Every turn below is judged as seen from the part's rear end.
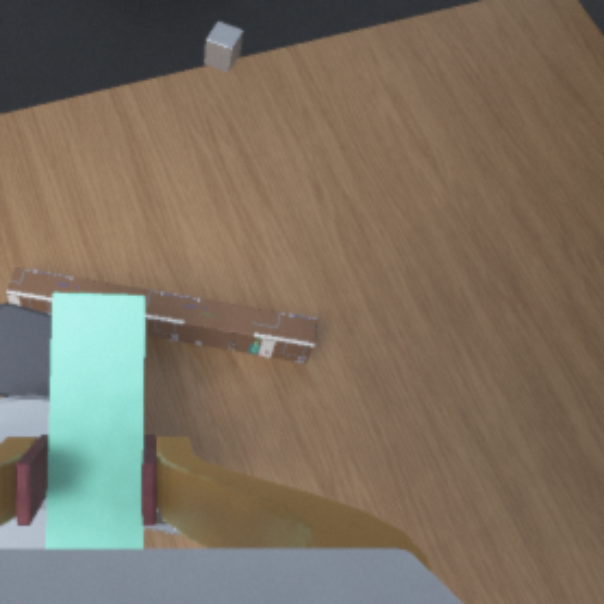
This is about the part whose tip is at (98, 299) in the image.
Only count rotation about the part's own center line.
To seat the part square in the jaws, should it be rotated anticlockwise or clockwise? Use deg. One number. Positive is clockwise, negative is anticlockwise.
-5

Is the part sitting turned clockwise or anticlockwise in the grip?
Clockwise

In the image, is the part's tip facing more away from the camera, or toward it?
Away
